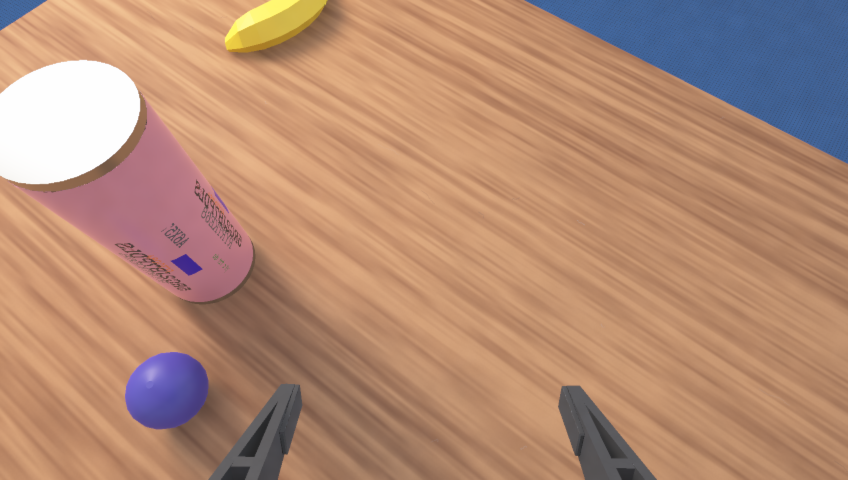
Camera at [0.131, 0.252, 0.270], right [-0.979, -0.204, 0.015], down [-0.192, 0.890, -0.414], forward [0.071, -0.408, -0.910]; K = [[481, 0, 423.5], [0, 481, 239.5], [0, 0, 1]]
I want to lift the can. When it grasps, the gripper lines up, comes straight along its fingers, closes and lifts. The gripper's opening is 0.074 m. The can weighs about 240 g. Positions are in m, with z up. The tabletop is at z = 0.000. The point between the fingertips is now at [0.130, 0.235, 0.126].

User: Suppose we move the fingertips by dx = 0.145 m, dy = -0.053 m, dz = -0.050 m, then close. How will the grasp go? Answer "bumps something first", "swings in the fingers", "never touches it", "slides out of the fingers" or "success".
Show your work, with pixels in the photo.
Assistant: Open fingertips: [51, 217] and [217, 218]
Their height above the table: 0.076 m
Way in: clear.
The fingers overlap it by 0.026 m from their tips.
Width at the pads: 0.050 m
Once gripped, the pads press on it about 15° from head-on.
Weight: about 240 g
Center of mass: [155, 209]
The pads can hold that.
Answer: success
